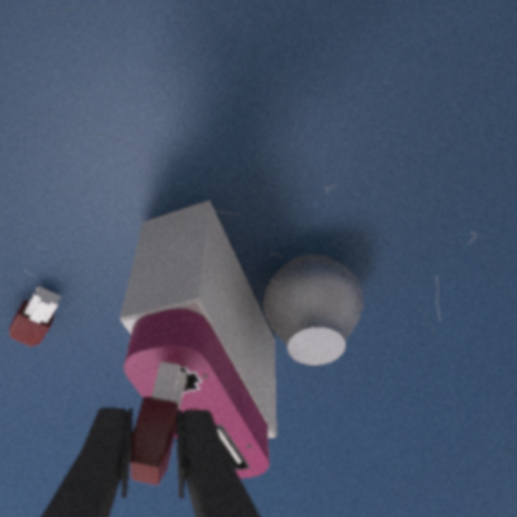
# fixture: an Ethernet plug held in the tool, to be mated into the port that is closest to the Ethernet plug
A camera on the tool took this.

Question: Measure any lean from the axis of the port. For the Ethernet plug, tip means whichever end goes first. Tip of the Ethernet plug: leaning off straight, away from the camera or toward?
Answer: Toward
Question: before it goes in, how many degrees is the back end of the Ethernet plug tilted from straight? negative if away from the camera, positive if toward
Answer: -5°
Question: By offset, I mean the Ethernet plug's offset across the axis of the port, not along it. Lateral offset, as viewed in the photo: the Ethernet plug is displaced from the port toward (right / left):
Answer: Left
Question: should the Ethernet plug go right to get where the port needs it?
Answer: yes
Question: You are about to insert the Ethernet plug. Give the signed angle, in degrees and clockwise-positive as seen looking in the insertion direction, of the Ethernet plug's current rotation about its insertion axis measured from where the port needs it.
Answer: +27°
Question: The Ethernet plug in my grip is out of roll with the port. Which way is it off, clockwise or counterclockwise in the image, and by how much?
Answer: Clockwise, by 27°.
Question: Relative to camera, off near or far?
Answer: Near
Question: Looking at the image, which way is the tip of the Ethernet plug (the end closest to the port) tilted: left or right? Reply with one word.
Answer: right
